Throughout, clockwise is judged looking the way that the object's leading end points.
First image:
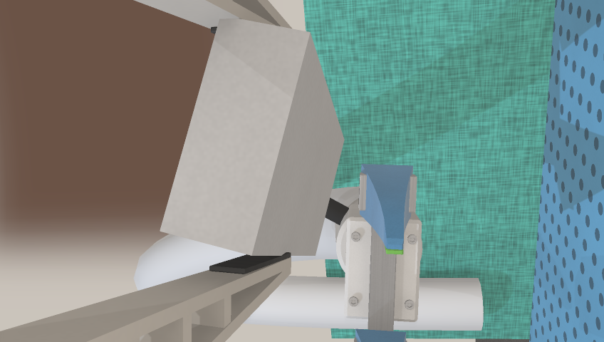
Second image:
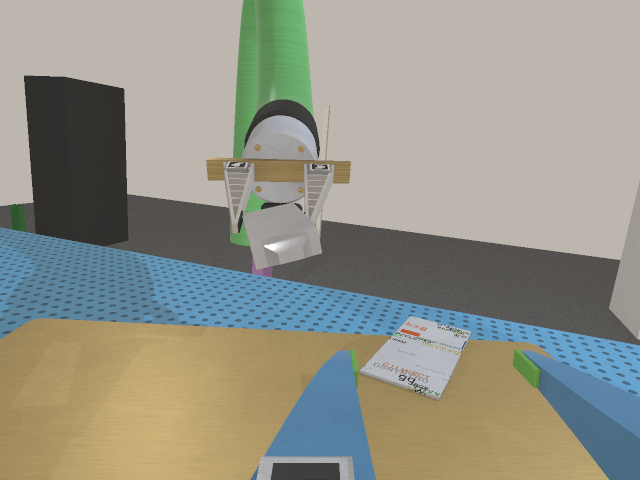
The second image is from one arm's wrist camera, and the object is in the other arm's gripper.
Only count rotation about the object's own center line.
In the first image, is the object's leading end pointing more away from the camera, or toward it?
away
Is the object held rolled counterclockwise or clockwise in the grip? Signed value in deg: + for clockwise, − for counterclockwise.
+13
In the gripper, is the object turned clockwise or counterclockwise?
clockwise
